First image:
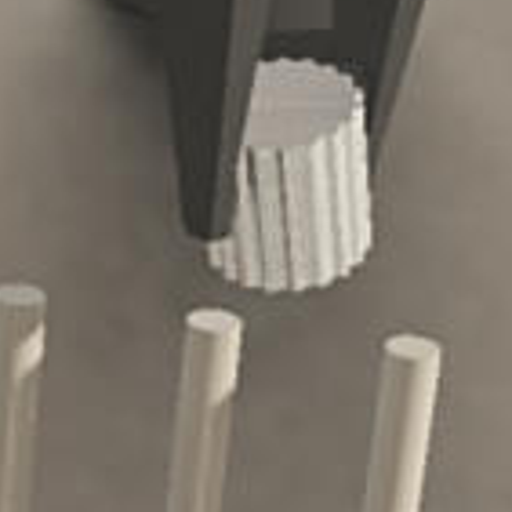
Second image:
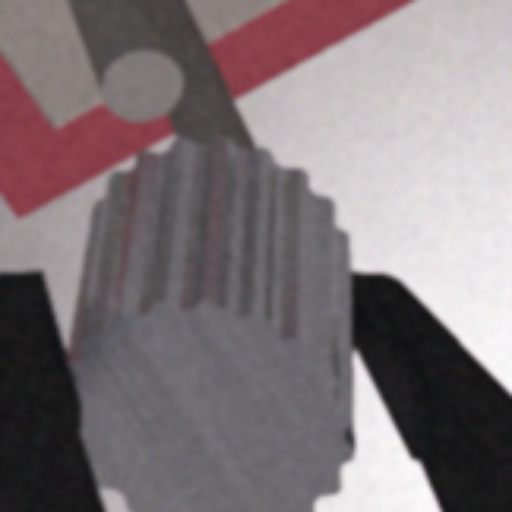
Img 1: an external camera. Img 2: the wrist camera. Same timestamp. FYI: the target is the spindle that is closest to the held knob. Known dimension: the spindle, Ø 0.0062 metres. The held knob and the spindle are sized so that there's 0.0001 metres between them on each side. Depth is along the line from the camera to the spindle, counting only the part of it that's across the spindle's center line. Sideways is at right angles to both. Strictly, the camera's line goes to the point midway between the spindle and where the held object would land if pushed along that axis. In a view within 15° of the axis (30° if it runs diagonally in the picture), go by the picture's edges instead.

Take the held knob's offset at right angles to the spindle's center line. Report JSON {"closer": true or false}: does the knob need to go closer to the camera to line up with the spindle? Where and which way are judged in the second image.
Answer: {"closer": true}
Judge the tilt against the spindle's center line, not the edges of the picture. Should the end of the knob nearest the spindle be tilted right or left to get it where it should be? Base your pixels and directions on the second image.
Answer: left
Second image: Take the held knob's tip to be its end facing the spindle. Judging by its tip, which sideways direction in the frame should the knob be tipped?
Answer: Left
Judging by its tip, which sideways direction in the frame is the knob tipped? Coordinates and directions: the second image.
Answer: Right
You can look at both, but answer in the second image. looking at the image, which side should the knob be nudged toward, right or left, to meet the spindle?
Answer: left
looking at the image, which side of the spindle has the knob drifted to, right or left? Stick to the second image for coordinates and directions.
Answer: right
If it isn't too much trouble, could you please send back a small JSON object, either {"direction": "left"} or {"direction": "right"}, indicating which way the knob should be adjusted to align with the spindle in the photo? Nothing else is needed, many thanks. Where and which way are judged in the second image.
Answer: {"direction": "left"}
